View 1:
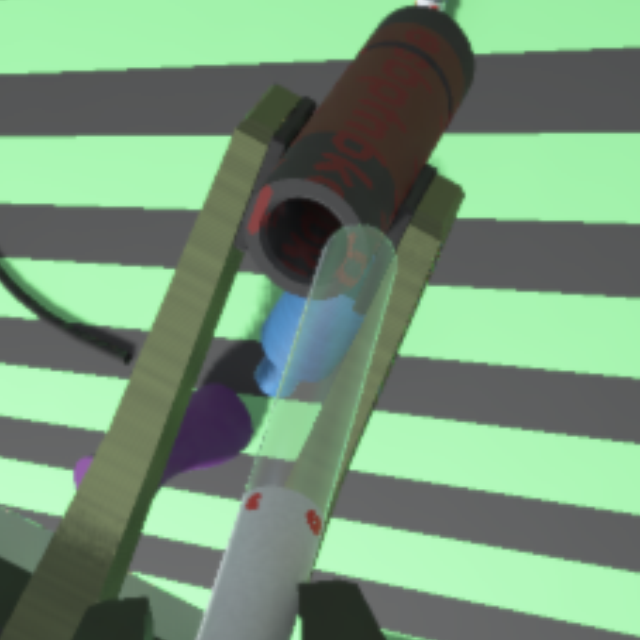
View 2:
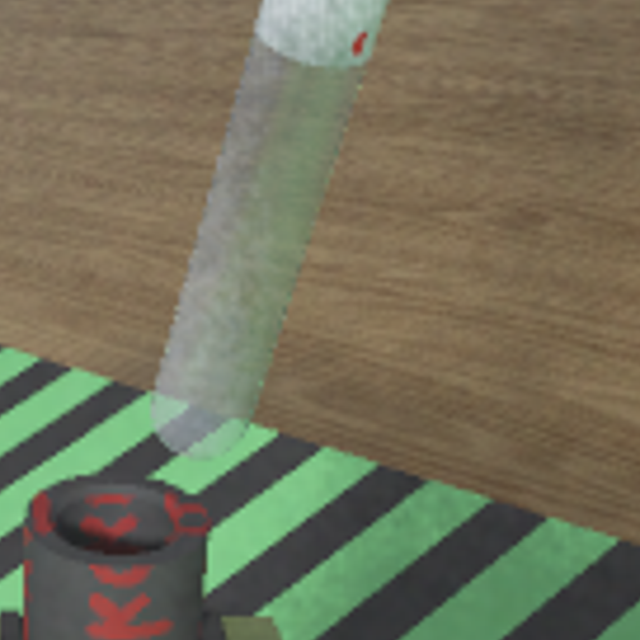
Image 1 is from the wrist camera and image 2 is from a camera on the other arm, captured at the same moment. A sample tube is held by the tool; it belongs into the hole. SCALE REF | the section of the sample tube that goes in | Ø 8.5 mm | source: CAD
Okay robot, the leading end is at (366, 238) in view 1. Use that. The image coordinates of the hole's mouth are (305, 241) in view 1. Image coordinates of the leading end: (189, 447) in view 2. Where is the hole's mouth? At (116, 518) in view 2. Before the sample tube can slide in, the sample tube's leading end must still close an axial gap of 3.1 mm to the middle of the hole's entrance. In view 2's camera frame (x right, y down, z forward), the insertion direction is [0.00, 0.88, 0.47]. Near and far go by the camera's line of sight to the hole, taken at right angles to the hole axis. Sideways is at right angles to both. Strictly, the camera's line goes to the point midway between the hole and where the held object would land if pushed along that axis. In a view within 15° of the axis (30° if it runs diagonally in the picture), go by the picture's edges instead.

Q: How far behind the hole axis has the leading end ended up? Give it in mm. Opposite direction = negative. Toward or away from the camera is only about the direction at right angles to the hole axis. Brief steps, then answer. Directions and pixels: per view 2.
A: View 2: leading end at (189, 447), hole at (116, 518)
View 1: leading end at (366, 238), hole at (305, 241)
Let g be the gap along the axis, d the offset away from view 2's camera, and s the offset to the right in view 2
s ≈ 5.8 mm
In view 2 it looks 6.4 mm out along the axis: 0.86 g + 0.51 d - 0.01 s = 6.4
In view 1 it looks -4.2 mm out along the axis: 0.58 g - 0.81 d - 0.03 s = -4.2
Solving: g = 3.2 mm, d = 7.3 mm
So: 7.3

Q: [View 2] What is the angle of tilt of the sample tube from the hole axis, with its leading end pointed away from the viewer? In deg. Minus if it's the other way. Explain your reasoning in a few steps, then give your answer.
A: If it were straight, the sample tube would be seen about 61° from end-on
It's seen about 53° from end-on
Its rear end leans 61 - 53 = 8° toward the viewer, so its leading end points away from the viewer
So: 8

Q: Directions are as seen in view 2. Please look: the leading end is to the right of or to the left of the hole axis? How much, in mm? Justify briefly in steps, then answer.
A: Leading end at (189, 447), hole at (116, 518)
Gap along the axis ≈ 3.1 mm
Pushed straight in, it lands at (187, 479)
Its miss has a component of 68.5 px to the right
Scale that way ≈ 11.82 px/mm
Offset = 68.5 / 11.82 = 5.8 mm
So: Right, 5.8 mm

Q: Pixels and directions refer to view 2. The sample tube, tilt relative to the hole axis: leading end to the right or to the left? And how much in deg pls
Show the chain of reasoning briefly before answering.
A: Leading end at (189, 447)
30 mm back along its center line: (281, 144)
If it were straight, that would be at (211, 111)
The difference has a component of 69.4 px to the right
At about 13.11 px/mm, that's 69.4 / 13.11 = 5.3 mm
Its rear end leans asin(5.3 / 30) = 10° that way, so its leading end points to the left
So: Left, 10°
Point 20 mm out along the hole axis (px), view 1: (244, 334)
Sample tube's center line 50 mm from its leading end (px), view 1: (254, 605)
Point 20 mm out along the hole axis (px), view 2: (126, 299)
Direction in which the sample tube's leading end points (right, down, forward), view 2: [-0.16, 0.77, 0.61]
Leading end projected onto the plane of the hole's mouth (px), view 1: (375, 224)

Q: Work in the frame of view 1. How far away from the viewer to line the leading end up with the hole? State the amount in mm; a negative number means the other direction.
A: 7.3

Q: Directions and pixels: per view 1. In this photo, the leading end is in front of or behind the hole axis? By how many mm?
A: In front, 7.3 mm
